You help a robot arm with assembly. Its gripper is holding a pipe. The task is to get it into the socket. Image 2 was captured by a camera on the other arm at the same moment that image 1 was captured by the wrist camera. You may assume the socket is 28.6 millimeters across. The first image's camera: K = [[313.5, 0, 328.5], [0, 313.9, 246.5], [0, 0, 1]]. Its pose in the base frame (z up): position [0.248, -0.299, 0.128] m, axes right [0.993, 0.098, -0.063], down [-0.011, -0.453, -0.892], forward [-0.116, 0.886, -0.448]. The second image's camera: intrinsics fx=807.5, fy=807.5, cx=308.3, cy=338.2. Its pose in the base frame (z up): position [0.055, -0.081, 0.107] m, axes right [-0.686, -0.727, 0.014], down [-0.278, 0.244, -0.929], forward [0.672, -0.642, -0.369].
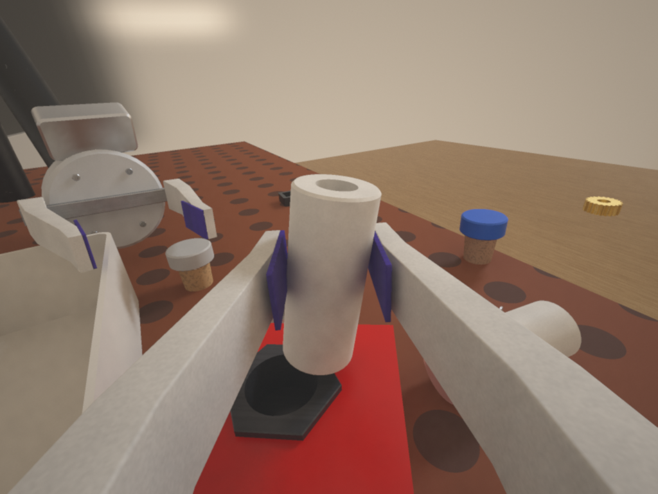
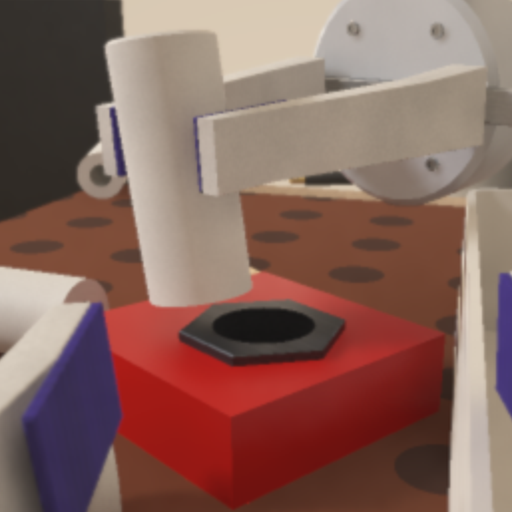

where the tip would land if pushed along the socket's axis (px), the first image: [319, 361]
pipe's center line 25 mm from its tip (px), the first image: [324, 295]
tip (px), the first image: [318, 346]
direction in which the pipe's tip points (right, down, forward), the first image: [-0.10, 0.89, 0.44]
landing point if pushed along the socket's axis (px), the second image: [202, 320]
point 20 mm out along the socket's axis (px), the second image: [263, 254]

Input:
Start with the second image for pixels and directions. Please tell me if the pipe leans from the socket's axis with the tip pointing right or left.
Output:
right

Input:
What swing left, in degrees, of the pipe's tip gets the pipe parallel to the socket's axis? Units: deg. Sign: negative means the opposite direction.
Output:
7

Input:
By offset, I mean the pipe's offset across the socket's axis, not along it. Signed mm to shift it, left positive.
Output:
-17.0 mm

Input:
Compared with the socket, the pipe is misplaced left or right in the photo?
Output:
Left
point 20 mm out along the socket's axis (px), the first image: [274, 343]
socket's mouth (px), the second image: [263, 324]
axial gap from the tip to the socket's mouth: 8.0 mm

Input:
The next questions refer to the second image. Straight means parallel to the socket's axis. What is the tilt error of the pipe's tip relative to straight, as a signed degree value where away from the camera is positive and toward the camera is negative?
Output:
-6°
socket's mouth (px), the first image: [281, 381]
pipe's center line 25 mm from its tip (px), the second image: [187, 202]
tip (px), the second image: [201, 293]

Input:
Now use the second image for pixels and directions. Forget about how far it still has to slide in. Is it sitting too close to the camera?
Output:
No

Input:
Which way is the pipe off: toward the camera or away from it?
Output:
Away from the camera, 4.0 mm.
